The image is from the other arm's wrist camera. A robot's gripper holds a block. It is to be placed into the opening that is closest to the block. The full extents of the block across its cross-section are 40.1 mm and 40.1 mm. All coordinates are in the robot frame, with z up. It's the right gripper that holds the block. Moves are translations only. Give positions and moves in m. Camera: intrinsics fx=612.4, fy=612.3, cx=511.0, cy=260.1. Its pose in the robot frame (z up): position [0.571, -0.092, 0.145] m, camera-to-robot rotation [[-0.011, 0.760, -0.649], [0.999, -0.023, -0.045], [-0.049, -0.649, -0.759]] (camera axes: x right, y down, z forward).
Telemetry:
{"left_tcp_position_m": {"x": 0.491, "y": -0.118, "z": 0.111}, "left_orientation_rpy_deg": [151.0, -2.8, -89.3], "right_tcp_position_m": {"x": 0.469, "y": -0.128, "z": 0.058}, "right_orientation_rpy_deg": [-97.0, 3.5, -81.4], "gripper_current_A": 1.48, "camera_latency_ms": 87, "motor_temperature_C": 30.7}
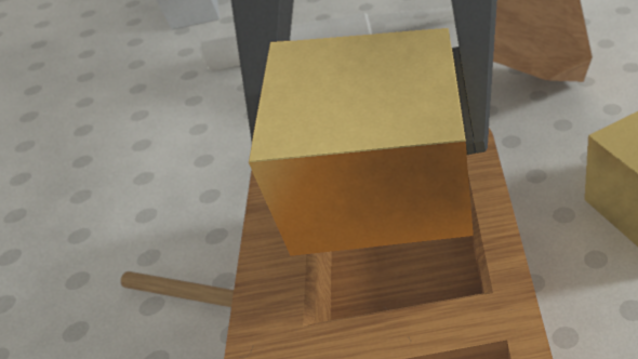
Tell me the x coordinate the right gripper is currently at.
0.469
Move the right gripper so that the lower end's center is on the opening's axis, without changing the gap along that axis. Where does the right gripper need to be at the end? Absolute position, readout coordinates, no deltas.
{"x": 0.473, "y": -0.128, "z": 0.058}
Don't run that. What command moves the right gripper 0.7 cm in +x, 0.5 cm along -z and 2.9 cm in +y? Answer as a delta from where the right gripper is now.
{"x": 0.007, "y": 0.029, "z": -0.005}
